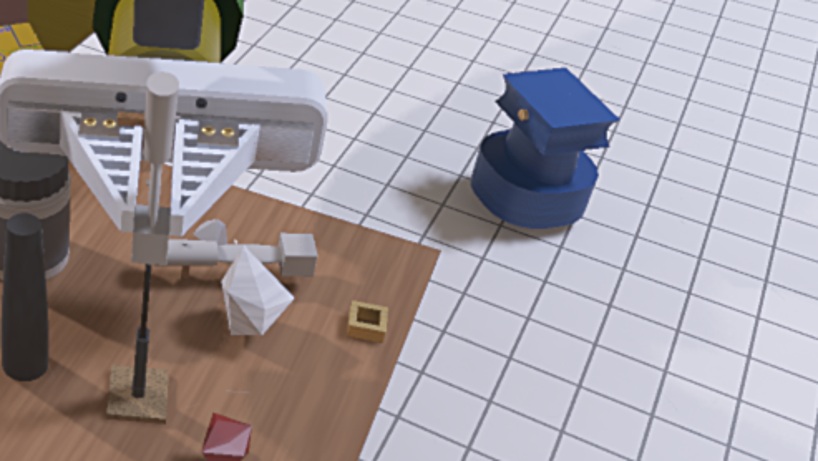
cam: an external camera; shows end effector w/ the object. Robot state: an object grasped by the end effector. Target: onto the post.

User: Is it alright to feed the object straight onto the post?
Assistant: Yes. It's lined up and straight, so slide it straight on.
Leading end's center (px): [149, 250]
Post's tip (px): [148, 265]
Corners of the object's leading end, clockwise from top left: [133, 235], [168, 237], [166, 266], [130, 263]
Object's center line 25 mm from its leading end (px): [153, 201]
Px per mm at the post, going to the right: 2.5
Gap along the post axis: 8.3 mm
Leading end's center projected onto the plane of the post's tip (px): [148, 265]
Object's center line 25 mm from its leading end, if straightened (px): [153, 201]
